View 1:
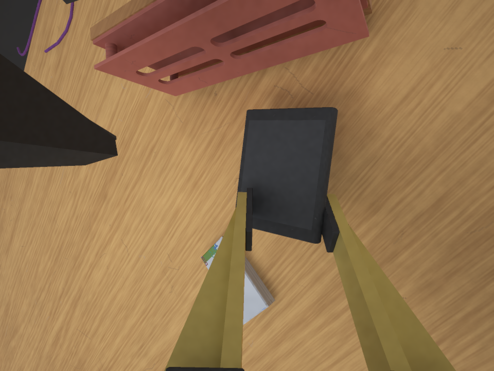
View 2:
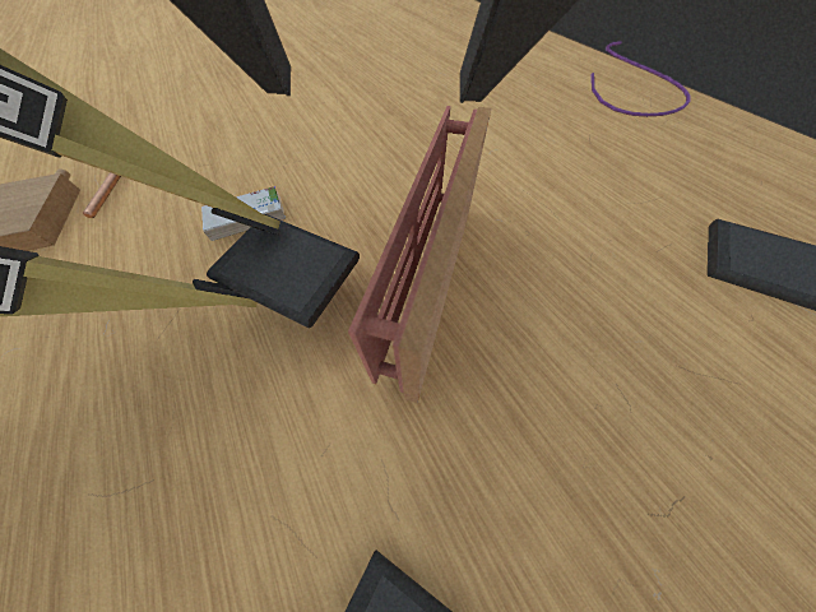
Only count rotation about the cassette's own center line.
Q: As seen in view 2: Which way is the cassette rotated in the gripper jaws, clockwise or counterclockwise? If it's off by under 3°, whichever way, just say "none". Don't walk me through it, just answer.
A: clockwise

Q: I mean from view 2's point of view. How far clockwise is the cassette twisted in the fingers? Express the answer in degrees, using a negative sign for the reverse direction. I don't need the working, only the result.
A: 31

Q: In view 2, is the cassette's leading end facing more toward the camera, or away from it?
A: toward
